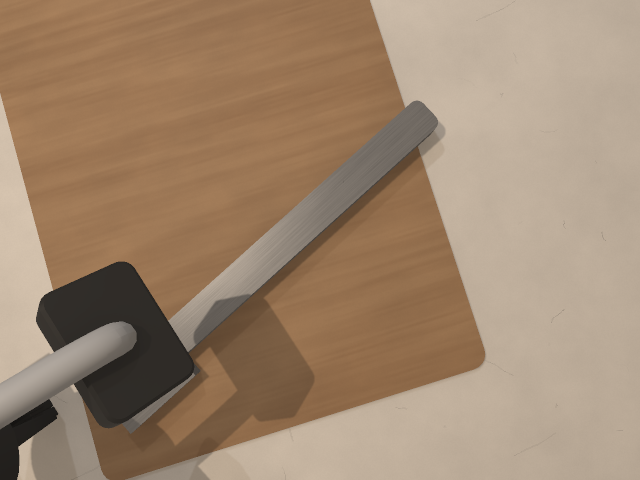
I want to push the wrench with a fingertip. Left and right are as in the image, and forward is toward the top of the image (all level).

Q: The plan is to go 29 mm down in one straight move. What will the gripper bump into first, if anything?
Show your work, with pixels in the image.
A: Path of the gripper's tip: (42, 413) to (67, 400)
Height above the table: 5 mm to -24 mm
After 6 mm, a finger hits the table at (56, 403).
Answer: The table
